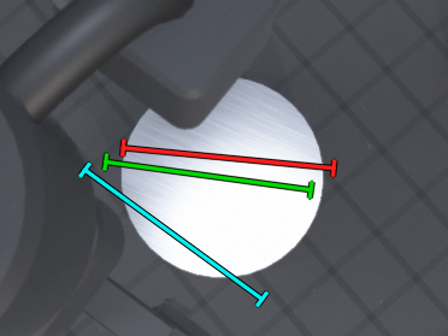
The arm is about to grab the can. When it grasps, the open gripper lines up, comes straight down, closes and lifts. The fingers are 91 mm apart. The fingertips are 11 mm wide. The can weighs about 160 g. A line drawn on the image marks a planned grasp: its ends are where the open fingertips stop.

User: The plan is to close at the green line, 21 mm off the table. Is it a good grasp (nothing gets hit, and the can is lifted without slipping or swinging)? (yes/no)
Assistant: no
